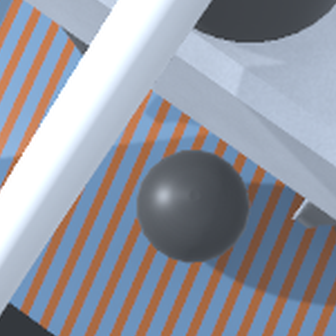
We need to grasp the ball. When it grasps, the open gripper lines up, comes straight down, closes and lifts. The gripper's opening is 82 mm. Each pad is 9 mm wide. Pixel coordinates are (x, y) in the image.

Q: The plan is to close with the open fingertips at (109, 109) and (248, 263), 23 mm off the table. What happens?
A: It's held firmly, and lifts cleanly.
